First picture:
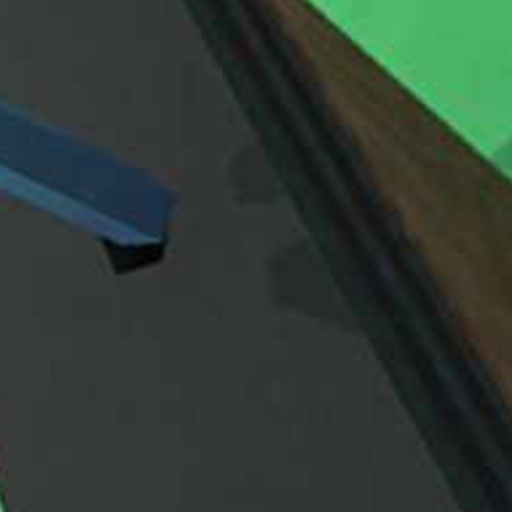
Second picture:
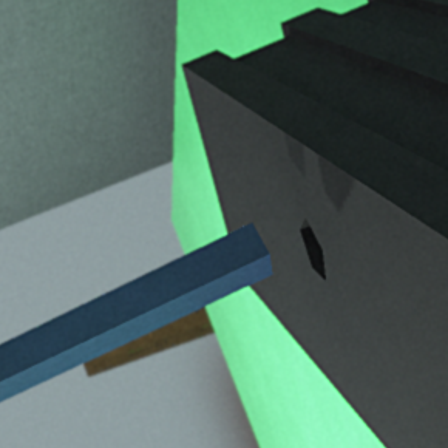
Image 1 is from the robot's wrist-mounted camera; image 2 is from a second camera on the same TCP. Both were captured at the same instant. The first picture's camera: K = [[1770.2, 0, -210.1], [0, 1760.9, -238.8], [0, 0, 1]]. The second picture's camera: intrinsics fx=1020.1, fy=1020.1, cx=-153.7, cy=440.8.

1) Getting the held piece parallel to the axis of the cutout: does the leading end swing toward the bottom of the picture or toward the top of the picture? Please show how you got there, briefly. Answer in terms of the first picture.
Leading end at (144, 211)
20 mm back along its center line: (28, 154)
If it were straight, that would be at (37, 137)
The difference has a component of 19.3 px toward the bottom of the picture
At about 9.73 px/mm, that's 19.3 / 9.73 = 2.0 mm
Its rear end leans asin(2.0 / 20) = 6° that way, so its leading end points toward the top of the picture
Answer: Down

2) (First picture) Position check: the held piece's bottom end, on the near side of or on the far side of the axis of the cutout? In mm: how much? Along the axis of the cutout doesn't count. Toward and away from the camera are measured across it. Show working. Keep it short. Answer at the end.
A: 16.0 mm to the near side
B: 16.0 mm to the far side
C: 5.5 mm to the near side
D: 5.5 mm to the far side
The first picture: leading end at (144, 211), cutout at (135, 235)
The second picture: leading end at (259, 246), cutout at (313, 249)
Let g be the gap along the axis, d the offset away from the first picture's camera, and s the offset downward in the first picture
s ≈ -2.7 mm
In the first picture it looks 0.6 mm out along the axis: 0.64 g + 0.77 d + 0.01 s = 0.6
In the second picture it looks 6.3 mm out along the axis: 0.98 g + 0.22 d - 0.01 s = 6.3
Solving: g = 7.6 mm, d = -5.5 mm
Answer: C

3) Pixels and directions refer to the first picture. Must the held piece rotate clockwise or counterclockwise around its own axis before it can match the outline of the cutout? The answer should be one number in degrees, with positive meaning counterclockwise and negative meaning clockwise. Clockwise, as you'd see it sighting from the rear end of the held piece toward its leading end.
14

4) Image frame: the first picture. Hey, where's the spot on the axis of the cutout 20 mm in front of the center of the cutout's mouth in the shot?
(33, 166)

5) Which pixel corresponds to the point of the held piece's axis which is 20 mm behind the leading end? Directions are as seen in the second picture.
(127, 309)

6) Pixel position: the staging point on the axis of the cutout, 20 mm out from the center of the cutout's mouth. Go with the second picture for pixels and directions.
(177, 298)

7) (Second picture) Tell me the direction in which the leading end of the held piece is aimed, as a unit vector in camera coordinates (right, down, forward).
[0.88, -0.42, -0.23]

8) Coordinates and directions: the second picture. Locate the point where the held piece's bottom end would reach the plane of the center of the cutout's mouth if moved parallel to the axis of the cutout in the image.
(314, 226)

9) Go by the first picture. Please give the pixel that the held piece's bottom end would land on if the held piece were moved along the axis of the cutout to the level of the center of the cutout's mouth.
(181, 237)

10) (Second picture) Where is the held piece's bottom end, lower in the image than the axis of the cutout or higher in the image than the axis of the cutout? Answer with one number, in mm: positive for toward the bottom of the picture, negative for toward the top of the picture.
-3.0
